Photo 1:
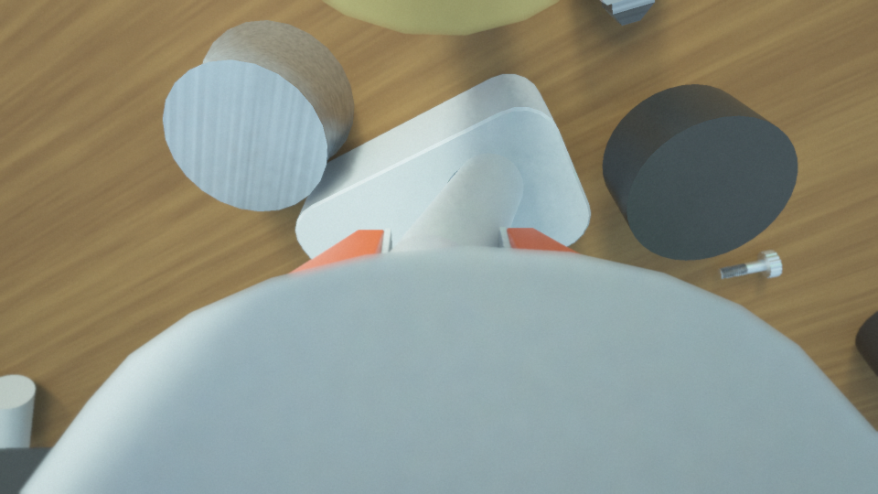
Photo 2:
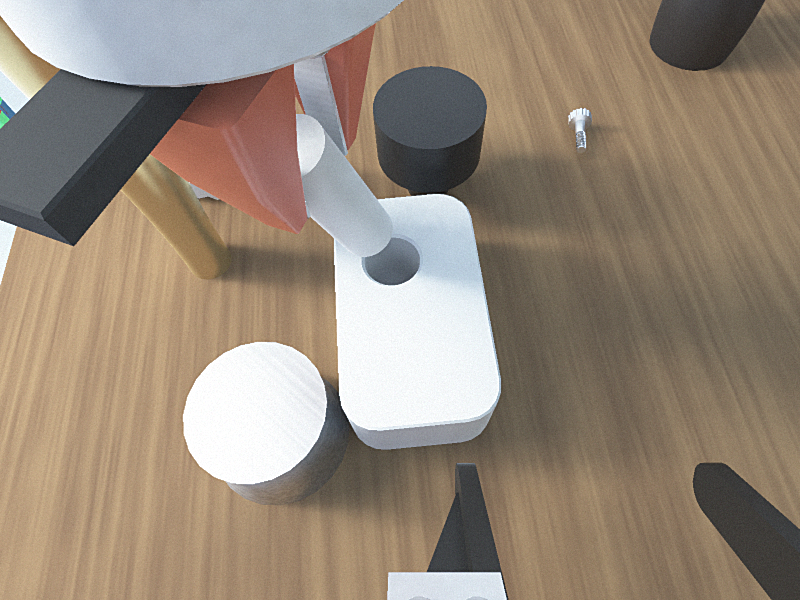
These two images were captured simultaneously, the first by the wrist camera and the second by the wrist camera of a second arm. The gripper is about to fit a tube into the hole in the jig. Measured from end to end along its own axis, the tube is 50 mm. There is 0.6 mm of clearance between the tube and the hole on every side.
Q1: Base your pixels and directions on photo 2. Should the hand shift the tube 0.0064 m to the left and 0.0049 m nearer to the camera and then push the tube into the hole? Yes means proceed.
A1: No. That move goes the wrong way. Tilt the tube's rear end 16° to the right and 9° further from the camera, pivoting on its leading end. Shift the tube 0.0064 m to the right and 0.0049 m nearer to the camera. Then guide it straight in.
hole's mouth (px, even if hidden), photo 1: (481, 195)
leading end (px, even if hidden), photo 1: (490, 185)
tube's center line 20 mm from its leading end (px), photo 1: (472, 214)
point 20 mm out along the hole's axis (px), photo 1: (487, 236)
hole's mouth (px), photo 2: (392, 259)
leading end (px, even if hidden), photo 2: (368, 232)
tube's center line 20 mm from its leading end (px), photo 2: (342, 205)
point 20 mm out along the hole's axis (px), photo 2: (388, 223)
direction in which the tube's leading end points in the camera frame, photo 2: [0.29, 0.25, 0.93]
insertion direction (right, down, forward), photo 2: [0.04, 0.45, 0.89]
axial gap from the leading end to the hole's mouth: 0.0096 m
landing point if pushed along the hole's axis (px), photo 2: (370, 249)
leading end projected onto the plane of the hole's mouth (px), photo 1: (486, 168)
